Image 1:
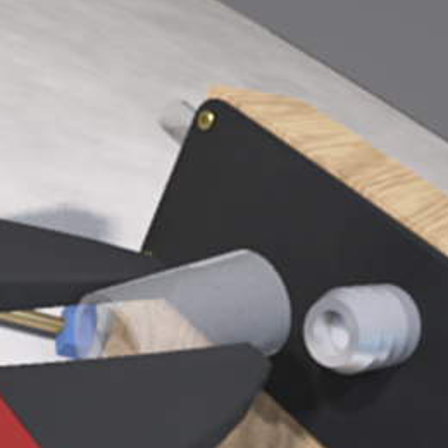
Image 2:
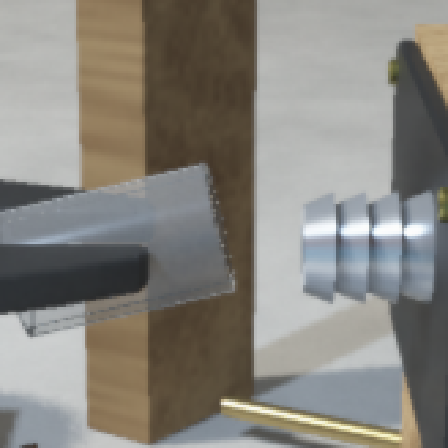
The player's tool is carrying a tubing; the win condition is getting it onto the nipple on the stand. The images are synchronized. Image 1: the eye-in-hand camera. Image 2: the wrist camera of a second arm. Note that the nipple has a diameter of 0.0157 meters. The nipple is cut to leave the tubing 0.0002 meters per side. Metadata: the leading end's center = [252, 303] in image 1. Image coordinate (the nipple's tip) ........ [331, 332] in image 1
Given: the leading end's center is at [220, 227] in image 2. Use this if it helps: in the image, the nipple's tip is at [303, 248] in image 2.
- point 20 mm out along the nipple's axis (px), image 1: [256, 342]
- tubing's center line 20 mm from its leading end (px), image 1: [161, 334]
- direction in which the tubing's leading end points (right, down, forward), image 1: [0.72, -0.23, 0.66]
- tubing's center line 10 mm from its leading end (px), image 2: [153, 243]
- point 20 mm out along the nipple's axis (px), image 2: [158, 249]
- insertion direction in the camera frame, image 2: [1.00, 0.00, -0.05]
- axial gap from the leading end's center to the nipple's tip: 11.4 mm
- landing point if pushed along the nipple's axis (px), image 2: [300, 226]
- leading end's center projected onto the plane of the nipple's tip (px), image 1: [294, 299]

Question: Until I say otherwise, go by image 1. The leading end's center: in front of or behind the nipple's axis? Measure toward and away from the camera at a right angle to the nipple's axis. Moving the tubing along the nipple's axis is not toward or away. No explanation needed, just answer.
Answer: behind

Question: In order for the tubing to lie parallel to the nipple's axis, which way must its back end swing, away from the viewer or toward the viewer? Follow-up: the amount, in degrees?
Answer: 8 degrees toward

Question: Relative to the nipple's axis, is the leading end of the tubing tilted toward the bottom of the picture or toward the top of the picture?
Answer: up

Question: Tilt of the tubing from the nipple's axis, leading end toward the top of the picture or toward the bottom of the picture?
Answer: up

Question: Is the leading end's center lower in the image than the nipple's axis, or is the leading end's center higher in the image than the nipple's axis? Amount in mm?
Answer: 6.6 mm higher

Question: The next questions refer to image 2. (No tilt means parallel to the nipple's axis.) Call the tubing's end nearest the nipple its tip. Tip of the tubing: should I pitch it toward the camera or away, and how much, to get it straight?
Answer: Away, 3°

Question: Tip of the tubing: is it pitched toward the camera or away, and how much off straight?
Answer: Toward, 3°

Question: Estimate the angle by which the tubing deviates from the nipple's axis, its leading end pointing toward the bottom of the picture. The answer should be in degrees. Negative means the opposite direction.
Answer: -13

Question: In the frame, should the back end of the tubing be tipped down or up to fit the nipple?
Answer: up
